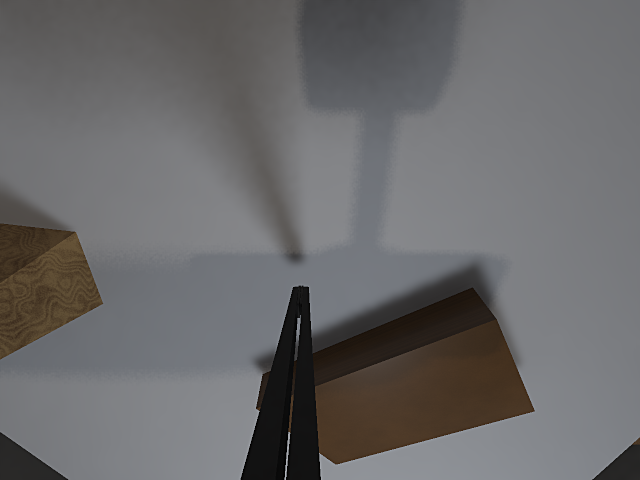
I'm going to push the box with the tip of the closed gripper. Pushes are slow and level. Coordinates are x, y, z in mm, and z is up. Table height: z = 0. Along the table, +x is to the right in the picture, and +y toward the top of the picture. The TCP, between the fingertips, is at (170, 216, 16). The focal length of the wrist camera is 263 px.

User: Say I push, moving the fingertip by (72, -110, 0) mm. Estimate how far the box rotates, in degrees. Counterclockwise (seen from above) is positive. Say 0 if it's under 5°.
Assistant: 0
